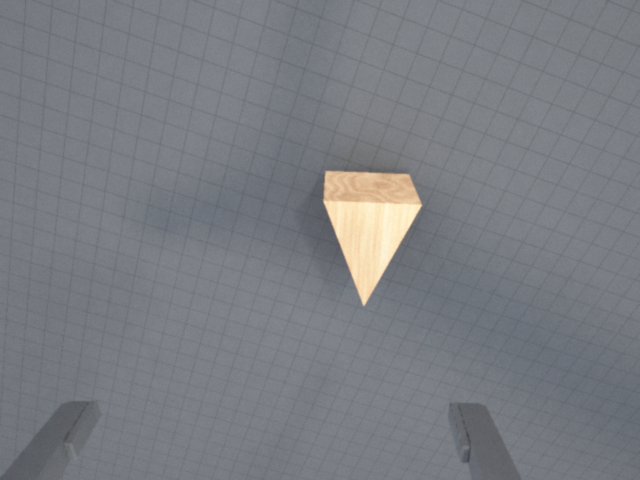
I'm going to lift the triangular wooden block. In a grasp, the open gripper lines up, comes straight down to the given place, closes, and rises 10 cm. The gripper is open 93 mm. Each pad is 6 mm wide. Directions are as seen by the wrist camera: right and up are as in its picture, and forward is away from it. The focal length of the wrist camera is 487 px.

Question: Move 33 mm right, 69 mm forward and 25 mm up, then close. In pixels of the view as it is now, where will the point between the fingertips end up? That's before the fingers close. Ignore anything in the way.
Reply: [368, 288]

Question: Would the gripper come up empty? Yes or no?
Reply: No

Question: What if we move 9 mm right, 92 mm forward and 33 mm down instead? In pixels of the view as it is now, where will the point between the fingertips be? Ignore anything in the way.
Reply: [311, 411]

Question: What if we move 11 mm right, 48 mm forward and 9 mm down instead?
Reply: [314, 386]

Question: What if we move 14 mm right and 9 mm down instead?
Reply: [323, 443]

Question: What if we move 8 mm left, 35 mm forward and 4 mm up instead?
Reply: [259, 359]

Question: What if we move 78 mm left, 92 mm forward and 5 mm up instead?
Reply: [121, 327]

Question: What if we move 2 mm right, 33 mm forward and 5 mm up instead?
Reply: [288, 359]
